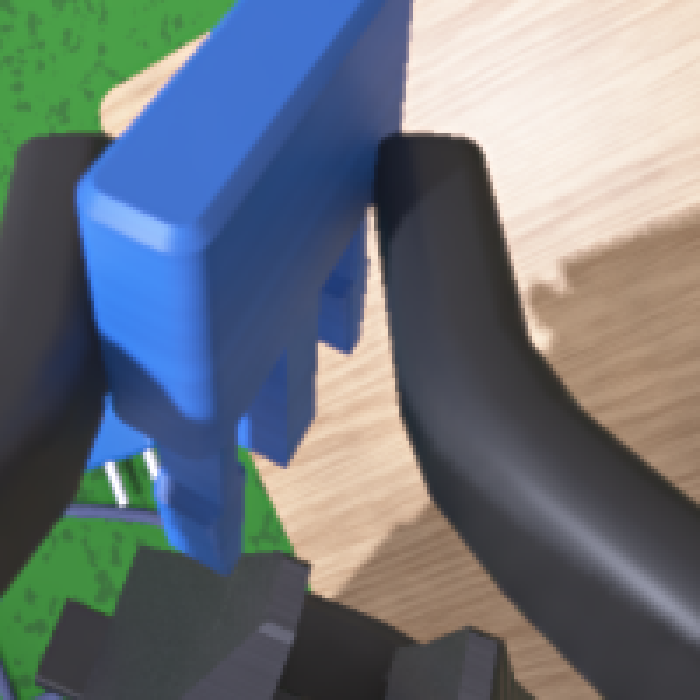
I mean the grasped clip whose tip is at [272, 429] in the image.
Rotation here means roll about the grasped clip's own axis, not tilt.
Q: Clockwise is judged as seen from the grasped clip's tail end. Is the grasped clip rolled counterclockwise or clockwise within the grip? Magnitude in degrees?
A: 30° clockwise
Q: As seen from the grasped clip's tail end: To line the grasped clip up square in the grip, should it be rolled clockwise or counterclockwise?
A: Counterclockwise
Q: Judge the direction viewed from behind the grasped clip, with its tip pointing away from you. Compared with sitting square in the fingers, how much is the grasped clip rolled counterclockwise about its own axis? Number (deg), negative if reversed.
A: -30
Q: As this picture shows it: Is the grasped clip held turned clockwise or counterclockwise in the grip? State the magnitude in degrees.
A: 30° clockwise
